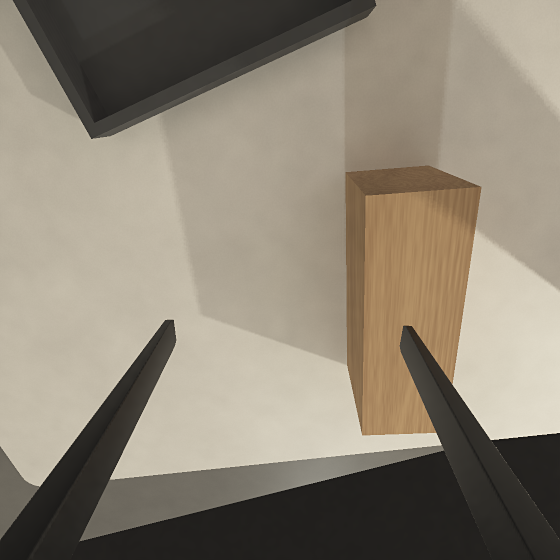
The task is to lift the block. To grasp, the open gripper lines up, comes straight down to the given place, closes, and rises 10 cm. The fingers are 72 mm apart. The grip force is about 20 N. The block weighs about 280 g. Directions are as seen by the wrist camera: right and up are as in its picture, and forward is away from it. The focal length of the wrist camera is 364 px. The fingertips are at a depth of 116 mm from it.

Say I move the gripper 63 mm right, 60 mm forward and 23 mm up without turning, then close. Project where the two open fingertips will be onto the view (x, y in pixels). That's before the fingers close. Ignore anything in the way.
[339, 265] and [489, 269]

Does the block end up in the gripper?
Yes.

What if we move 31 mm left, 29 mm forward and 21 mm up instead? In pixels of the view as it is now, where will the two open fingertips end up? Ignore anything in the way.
[117, 267] and [297, 271]

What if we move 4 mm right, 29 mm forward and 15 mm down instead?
[206, 358] and [387, 363]

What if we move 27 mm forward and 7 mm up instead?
[194, 303] and [378, 307]

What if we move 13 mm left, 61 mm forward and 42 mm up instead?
[184, 228] and [331, 230]
